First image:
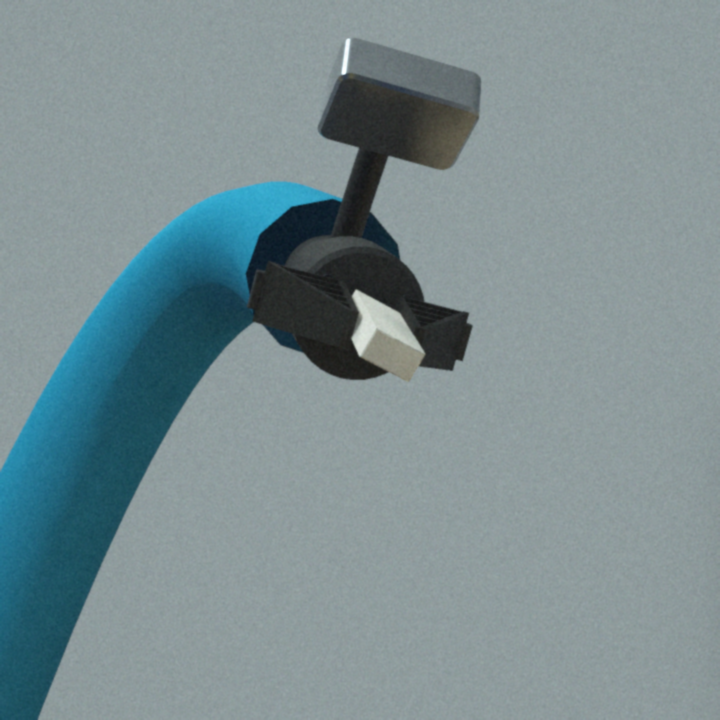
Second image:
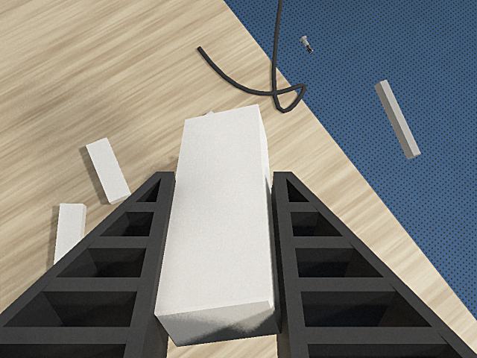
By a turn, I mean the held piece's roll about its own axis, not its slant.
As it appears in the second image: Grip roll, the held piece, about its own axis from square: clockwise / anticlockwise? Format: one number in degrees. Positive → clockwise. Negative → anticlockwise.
-14

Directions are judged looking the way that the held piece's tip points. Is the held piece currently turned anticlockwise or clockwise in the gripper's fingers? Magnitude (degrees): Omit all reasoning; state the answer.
Anticlockwise, 14 degrees
